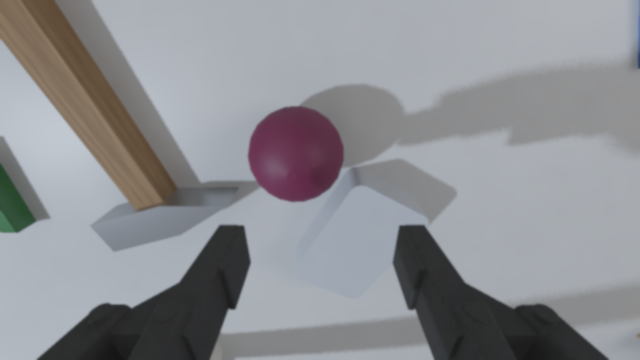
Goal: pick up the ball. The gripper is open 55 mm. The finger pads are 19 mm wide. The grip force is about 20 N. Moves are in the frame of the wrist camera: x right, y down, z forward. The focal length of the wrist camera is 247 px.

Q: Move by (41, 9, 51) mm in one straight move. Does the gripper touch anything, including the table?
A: No
